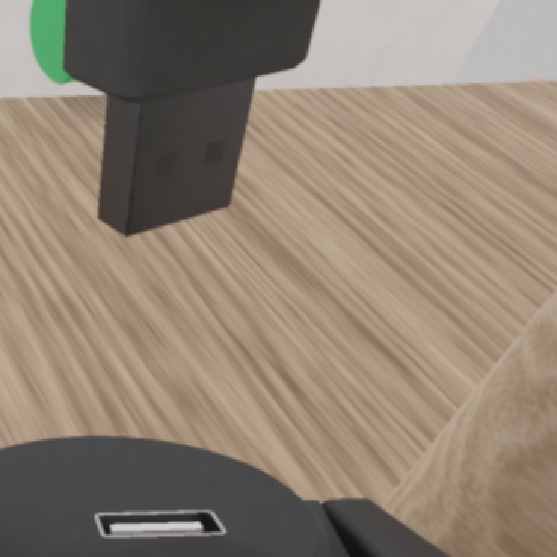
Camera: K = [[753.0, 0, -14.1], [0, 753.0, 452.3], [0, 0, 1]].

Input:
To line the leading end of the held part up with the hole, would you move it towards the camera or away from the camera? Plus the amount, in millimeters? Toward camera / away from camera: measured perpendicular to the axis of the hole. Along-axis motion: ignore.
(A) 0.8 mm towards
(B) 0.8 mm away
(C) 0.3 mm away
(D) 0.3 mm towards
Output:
A
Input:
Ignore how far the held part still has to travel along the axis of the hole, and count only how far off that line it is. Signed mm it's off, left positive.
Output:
1.7 mm
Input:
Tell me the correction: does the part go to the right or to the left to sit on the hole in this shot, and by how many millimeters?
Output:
To the right, 1.7 millimeters
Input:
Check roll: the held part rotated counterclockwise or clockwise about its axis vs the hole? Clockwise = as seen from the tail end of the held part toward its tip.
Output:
Counterclockwise
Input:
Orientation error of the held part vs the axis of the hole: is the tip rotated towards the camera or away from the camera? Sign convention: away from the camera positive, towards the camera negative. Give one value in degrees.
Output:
+19
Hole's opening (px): (158, 524)
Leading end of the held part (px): (163, 213)
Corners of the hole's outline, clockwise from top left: (96, 515), (210, 512), (224, 533), (104, 536)
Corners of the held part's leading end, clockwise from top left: (95, 220), (198, 190), (231, 207), (125, 239)
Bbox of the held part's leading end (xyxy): [95, 190, 231, 239]
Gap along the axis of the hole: 31.1 mm
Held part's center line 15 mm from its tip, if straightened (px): (177, 25)
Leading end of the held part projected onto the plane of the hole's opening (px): (142, 518)
